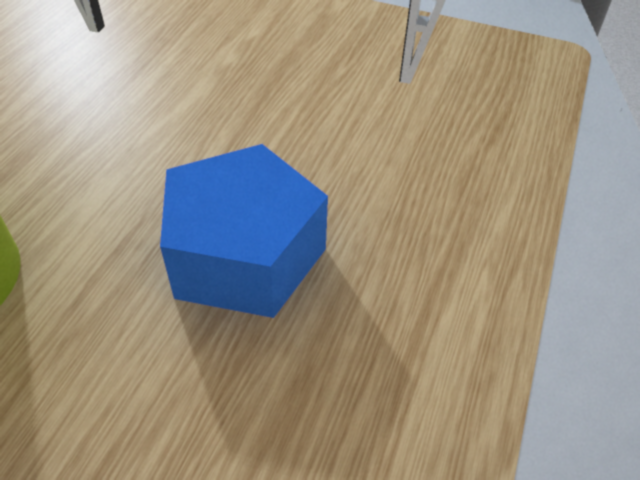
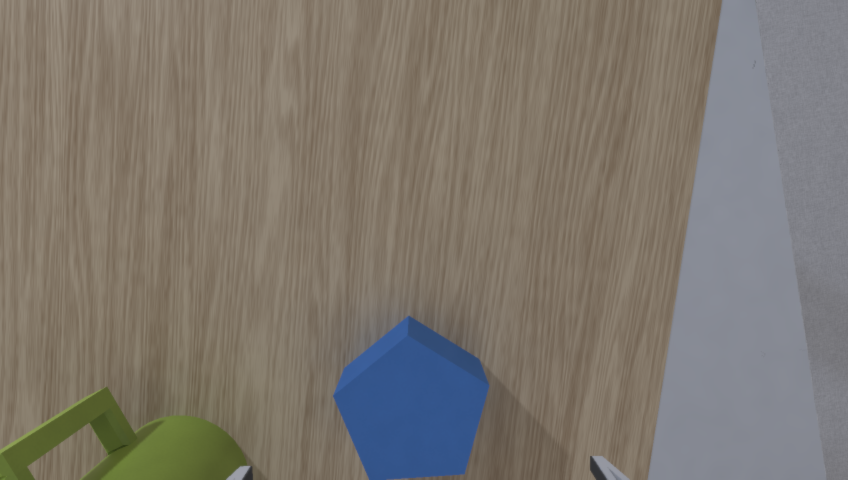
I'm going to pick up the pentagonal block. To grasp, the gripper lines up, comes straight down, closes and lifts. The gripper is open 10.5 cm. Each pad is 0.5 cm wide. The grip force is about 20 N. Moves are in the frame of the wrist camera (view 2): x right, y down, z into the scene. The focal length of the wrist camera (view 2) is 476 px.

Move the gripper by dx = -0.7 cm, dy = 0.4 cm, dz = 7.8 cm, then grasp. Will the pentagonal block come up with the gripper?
Yes.

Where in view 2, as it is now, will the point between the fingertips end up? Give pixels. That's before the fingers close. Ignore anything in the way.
(407, 398)

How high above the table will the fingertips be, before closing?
1.6 cm
